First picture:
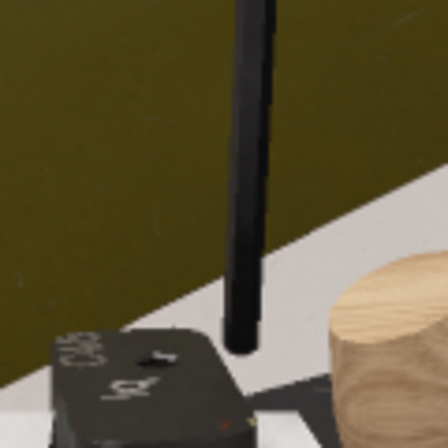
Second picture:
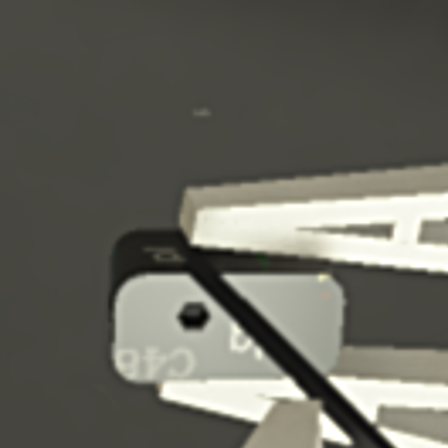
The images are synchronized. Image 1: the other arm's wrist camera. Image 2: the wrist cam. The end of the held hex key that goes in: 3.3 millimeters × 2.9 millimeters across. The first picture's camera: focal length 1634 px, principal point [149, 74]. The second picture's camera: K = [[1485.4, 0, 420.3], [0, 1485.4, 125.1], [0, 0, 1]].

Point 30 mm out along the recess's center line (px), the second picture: [218, 431]

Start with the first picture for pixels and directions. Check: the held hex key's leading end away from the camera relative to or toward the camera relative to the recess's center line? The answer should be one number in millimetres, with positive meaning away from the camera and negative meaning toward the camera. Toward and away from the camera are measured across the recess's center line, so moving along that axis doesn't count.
1.8

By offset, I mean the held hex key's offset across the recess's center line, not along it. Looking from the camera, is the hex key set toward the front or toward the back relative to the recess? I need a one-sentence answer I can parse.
It is set toward the back.
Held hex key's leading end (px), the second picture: [192, 263]

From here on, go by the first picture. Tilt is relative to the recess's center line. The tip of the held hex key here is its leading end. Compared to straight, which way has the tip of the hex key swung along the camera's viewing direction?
Away from the camera
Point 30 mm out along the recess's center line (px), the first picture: [151, 20]
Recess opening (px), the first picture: [157, 360]
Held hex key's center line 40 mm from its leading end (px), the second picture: [335, 406]
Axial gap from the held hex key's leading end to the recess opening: 0.5 mm
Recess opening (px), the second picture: [194, 316]

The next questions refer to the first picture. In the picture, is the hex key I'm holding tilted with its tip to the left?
Yes

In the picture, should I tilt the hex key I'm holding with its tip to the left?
No

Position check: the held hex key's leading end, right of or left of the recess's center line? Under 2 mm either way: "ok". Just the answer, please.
Right

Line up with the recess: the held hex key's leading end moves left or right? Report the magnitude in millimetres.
Left, 7.3 mm
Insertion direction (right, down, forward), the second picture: [-0.23, -0.29, 0.93]
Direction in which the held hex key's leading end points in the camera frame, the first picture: [-0.02, 0.91, 0.41]
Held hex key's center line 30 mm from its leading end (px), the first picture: [254, 35]
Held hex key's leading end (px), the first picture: [240, 348]
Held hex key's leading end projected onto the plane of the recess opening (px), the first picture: [240, 354]

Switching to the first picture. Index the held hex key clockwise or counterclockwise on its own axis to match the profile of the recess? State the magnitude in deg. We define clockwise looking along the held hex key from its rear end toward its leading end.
Can't tell exactly from this view: somewhere between 38 degrees clockwise and 7 degrees clockwise. I'd look again from closer, or from another side.
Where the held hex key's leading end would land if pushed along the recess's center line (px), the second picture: [192, 261]
